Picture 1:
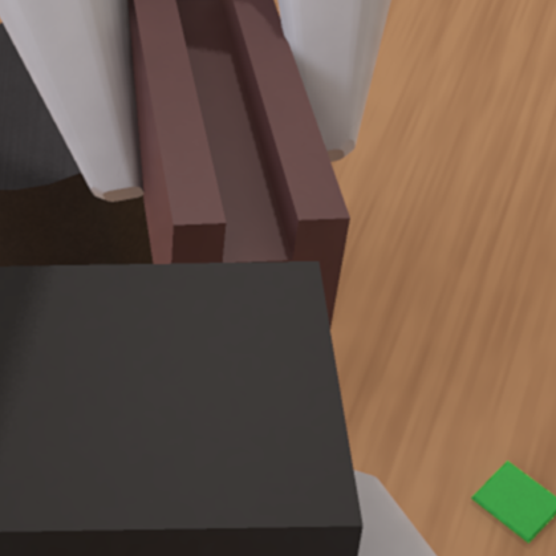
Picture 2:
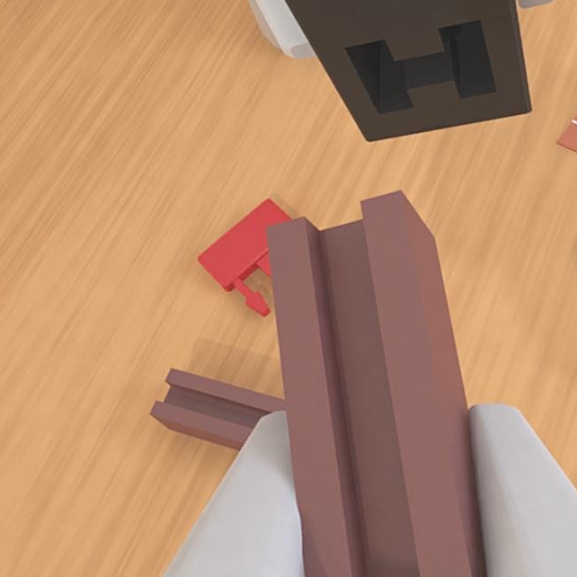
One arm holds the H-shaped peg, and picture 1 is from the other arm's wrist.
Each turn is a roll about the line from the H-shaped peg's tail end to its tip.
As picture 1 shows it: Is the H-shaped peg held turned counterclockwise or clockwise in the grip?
clockwise
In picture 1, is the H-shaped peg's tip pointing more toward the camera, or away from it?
toward
